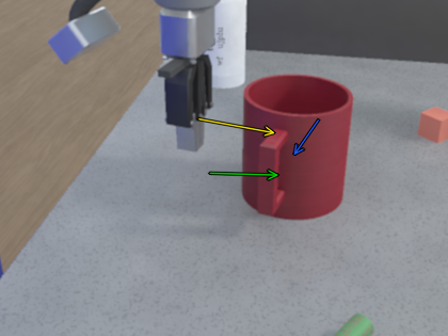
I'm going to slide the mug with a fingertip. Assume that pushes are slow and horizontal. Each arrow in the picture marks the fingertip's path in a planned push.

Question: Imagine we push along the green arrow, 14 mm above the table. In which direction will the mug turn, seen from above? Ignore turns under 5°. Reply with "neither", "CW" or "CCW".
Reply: CW
